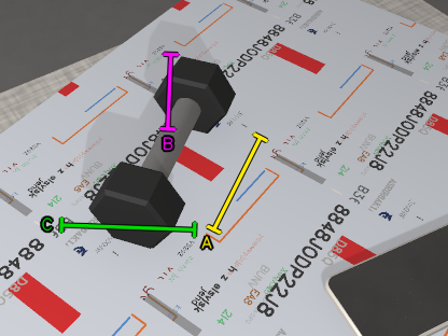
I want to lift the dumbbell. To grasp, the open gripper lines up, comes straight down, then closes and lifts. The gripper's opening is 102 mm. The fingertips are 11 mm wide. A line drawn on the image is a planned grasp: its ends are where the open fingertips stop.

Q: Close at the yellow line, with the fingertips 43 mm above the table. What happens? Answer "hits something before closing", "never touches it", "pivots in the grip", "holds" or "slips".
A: never touches it
